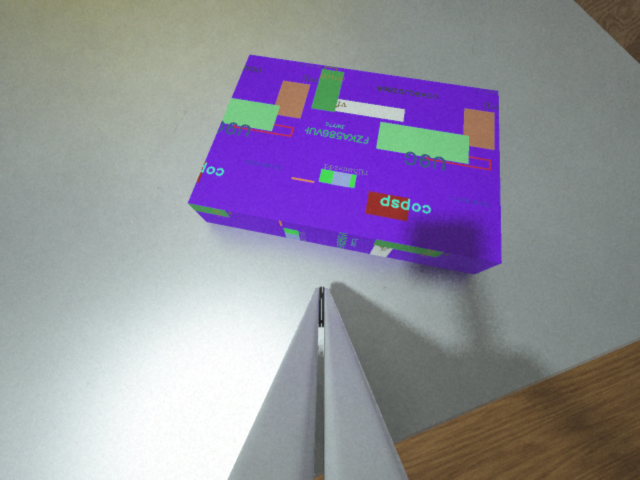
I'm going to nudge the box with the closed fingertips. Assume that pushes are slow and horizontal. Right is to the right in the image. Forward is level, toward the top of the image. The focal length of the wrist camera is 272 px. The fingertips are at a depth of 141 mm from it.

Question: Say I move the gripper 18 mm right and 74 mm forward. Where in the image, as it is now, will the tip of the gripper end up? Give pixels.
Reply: [350, 171]

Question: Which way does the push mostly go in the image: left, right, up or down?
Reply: up

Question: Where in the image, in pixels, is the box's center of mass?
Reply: [353, 156]

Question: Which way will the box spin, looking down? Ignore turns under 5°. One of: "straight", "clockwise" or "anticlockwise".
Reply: straight

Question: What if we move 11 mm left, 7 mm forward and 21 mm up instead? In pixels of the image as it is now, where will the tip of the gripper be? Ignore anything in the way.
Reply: [297, 271]
